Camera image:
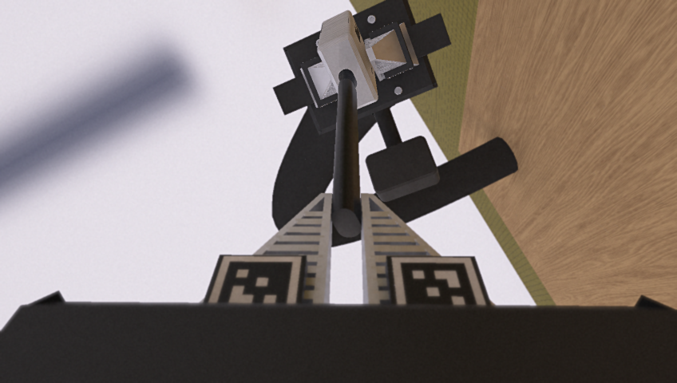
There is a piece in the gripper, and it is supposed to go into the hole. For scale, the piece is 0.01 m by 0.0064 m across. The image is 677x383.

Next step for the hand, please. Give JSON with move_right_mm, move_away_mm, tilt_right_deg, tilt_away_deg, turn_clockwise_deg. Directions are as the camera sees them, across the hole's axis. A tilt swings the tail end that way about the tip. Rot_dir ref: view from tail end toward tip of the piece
{"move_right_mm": 0.1, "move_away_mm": 0.1, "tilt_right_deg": 0, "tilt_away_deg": 0, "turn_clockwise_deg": 0}

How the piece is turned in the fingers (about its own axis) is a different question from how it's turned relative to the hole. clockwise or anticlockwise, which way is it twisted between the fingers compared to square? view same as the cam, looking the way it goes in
anticlockwise

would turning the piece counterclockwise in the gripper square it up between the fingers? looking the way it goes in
no
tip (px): [347, 89]
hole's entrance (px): [347, 80]
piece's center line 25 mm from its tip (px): [347, 115]
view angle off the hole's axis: 21.1 degrees
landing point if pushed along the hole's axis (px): [347, 79]
